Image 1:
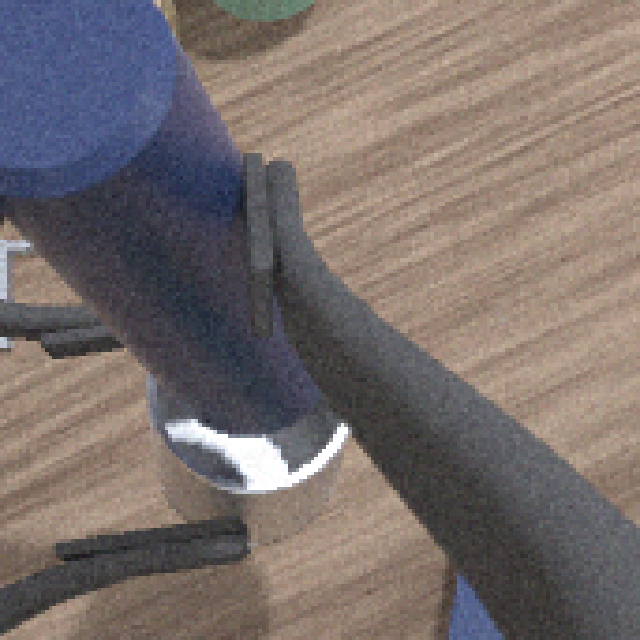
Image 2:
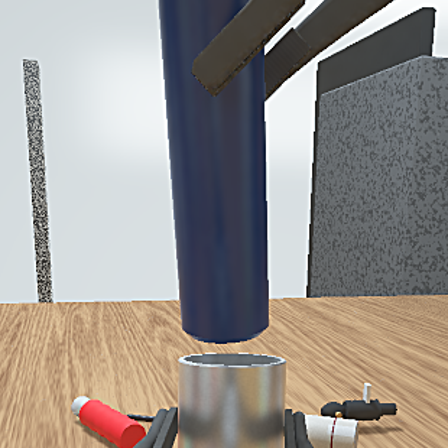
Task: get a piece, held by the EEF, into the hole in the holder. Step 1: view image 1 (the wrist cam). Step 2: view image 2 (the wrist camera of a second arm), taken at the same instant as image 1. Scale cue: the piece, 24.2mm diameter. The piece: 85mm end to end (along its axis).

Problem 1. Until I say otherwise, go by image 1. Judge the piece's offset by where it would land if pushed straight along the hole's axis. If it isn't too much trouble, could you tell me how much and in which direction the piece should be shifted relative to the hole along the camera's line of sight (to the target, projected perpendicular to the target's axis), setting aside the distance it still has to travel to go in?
2.0 mm toward the camera

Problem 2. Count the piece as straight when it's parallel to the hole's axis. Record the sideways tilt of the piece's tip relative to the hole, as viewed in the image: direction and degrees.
Right, 14°

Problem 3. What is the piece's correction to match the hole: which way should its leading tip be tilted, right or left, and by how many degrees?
Left, 14 degrees
